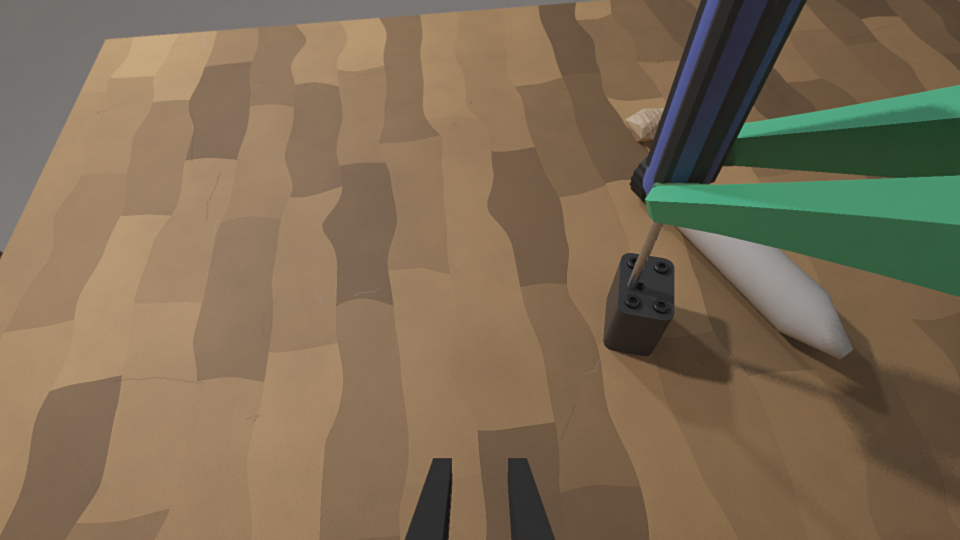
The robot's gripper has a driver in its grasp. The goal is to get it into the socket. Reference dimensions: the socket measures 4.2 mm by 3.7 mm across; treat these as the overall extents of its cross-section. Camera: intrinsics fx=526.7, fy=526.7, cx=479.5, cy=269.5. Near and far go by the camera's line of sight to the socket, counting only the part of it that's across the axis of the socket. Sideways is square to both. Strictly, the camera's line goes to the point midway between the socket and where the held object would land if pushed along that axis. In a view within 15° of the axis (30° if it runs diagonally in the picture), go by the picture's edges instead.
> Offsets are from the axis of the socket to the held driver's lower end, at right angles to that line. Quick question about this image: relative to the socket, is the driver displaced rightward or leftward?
It's displaced leftward.
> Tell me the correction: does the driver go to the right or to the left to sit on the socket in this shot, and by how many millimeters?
To the right, 3.2 millimeters
